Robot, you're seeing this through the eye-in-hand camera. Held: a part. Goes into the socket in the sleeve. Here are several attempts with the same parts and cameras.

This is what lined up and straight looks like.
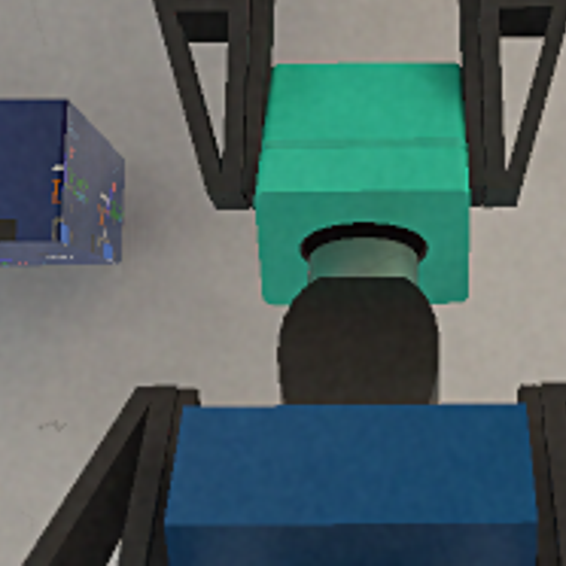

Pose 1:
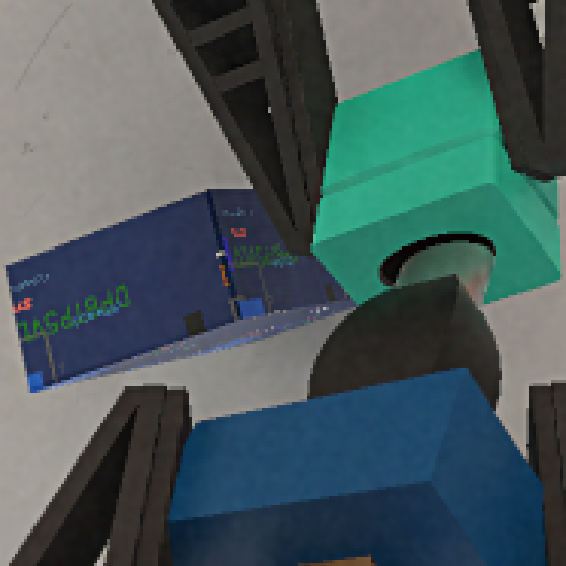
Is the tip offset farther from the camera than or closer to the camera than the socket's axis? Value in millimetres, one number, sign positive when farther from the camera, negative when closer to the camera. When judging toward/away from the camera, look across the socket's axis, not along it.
-1.5

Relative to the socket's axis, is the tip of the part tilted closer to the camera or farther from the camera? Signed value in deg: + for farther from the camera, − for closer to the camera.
5

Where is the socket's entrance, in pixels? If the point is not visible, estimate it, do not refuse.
x=436, y=262

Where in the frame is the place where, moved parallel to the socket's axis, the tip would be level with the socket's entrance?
x=448, y=254

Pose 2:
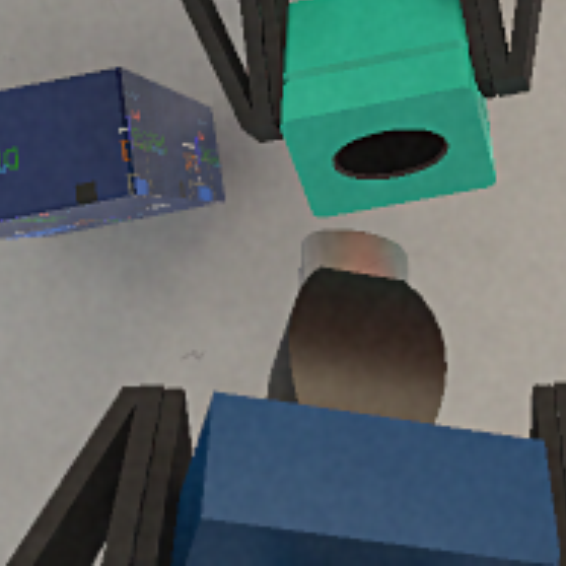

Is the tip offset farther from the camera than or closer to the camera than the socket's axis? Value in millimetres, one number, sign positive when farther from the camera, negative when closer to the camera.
-2.4

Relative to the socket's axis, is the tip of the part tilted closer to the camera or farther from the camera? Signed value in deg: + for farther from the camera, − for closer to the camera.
0

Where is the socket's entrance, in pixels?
x=390, y=154

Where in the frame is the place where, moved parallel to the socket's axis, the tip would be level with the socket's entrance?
x=354, y=141

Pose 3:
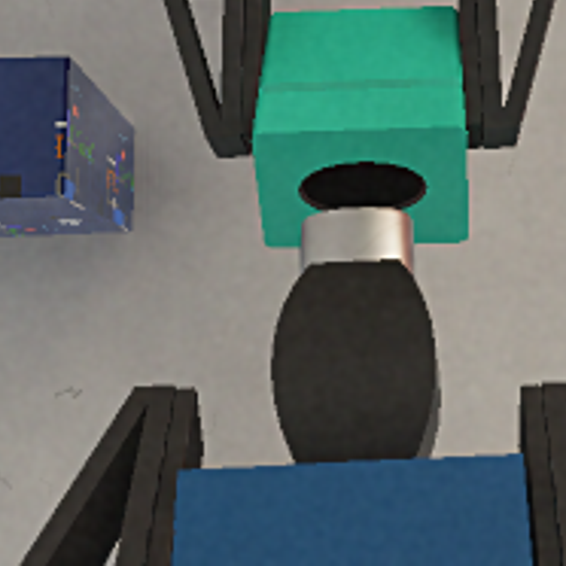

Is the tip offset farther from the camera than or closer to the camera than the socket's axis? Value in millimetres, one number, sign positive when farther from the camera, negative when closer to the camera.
-1.4

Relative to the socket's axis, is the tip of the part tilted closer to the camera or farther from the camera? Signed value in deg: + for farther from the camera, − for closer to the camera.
-21

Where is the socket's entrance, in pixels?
x=362, y=189

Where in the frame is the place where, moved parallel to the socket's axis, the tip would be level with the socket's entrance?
x=358, y=179

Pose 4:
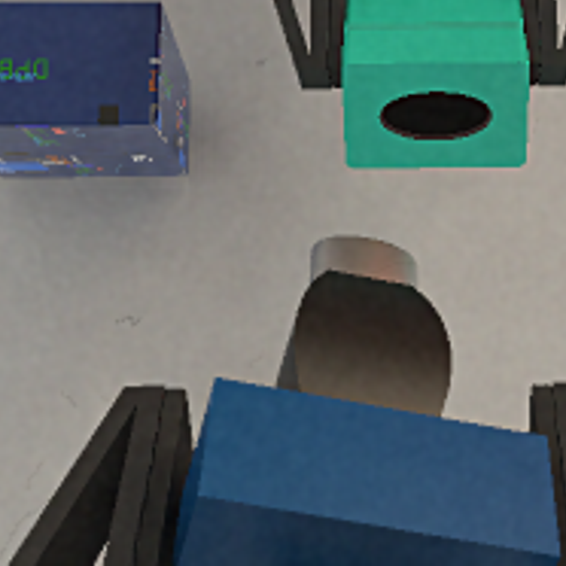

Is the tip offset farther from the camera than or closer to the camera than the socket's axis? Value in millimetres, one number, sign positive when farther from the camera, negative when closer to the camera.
-1.1

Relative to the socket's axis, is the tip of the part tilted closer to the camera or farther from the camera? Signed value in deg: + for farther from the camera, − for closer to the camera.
0

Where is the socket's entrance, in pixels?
x=435, y=116

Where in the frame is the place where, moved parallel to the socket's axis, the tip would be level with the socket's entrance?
x=369, y=110

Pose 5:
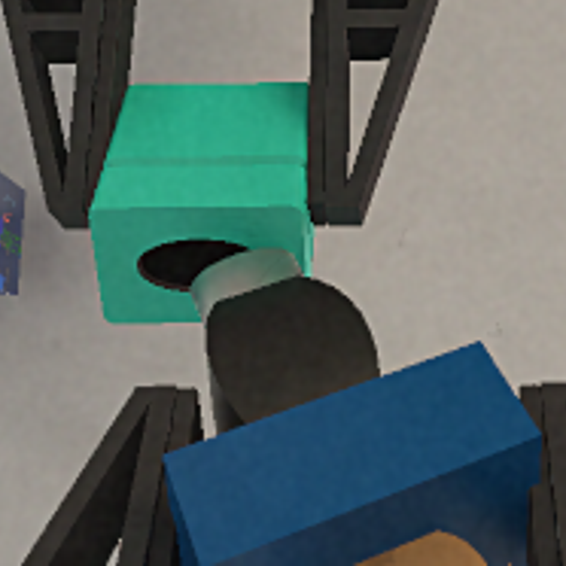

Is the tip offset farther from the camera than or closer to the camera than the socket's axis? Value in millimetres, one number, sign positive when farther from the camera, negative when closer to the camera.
-2.4

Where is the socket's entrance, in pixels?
x=200, y=266

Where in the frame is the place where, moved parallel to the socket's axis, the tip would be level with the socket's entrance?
x=243, y=255

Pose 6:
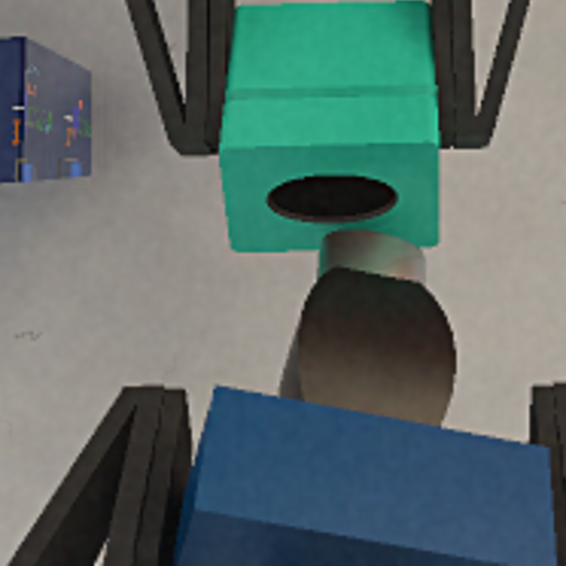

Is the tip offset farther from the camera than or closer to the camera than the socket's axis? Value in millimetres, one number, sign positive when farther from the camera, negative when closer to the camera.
5.8

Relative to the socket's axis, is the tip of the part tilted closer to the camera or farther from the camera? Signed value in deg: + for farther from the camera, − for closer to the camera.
3

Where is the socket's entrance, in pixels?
x=332, y=199

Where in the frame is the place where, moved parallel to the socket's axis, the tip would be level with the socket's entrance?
x=373, y=234

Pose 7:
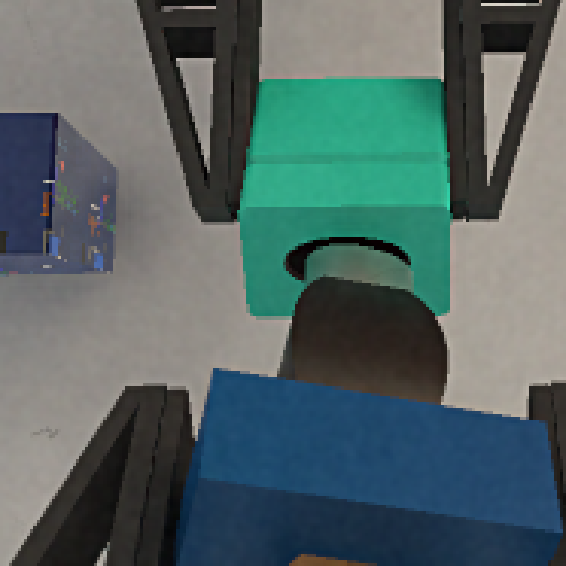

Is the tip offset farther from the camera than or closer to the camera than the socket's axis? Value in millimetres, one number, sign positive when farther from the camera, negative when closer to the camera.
-1.7

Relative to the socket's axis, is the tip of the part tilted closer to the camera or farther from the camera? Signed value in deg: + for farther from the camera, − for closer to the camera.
4

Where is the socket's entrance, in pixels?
x=347, y=263

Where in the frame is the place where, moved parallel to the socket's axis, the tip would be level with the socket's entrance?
x=360, y=251
